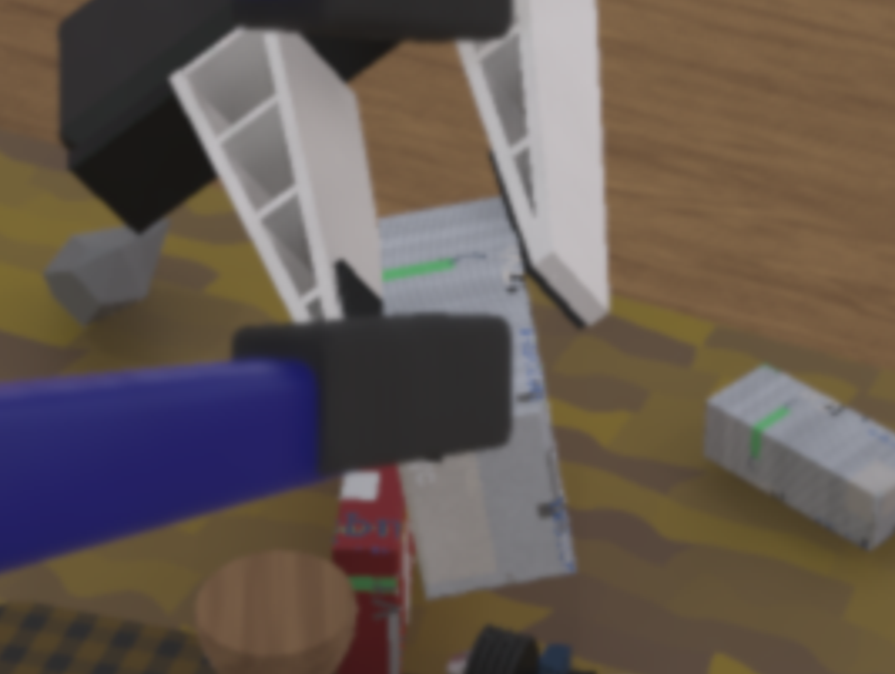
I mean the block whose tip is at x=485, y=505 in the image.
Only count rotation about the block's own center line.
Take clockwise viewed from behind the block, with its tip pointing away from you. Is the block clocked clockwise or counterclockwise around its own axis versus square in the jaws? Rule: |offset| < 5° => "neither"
Counterclockwise
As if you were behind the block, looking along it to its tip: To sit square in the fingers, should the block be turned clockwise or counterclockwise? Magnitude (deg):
Clockwise, 27°
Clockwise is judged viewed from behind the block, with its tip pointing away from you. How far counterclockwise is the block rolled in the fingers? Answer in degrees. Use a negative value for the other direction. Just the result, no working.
27
